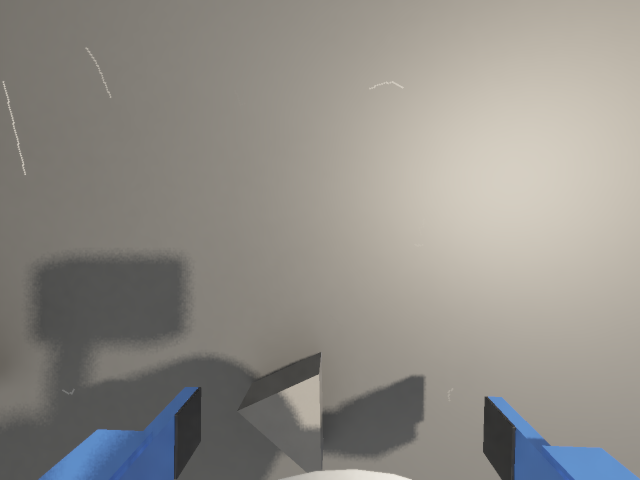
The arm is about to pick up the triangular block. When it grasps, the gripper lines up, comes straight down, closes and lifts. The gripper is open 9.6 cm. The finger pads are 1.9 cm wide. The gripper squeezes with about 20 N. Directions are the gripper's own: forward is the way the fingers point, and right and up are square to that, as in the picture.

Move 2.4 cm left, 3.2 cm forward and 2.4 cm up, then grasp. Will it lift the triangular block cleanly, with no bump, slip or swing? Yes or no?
No

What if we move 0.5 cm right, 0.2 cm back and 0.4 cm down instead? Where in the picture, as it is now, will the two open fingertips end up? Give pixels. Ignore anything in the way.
(214, 427) and (501, 438)

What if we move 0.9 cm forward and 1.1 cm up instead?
(211, 372) and (475, 380)
